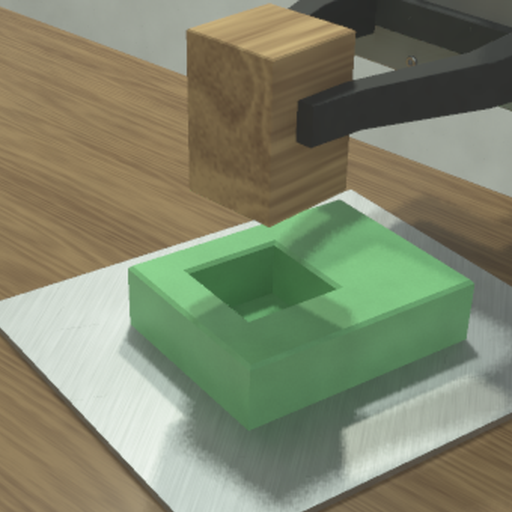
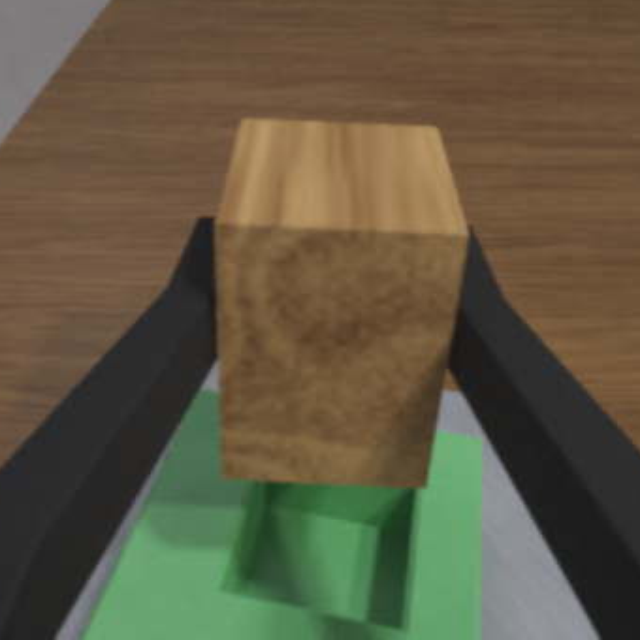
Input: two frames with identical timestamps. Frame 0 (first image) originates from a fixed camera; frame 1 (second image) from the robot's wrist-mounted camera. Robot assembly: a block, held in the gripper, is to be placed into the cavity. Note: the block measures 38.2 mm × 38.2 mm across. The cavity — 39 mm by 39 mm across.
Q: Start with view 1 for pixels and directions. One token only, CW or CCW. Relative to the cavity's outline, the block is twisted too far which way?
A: CCW
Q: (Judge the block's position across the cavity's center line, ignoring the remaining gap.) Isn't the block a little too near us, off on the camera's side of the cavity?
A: Yes
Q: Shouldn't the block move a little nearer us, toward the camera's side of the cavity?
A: No
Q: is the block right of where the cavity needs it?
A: yes
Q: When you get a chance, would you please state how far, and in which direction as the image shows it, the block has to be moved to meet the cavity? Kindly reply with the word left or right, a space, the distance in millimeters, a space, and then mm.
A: left 1 mm
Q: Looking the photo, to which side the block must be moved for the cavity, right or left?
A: Left
